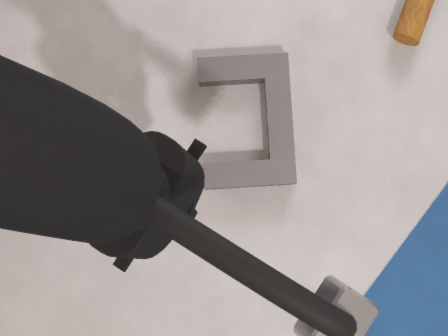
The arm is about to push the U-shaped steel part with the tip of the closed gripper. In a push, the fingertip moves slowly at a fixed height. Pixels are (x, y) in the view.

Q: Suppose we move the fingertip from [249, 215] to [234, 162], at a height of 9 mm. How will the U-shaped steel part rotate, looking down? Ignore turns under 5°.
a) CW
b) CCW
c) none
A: a
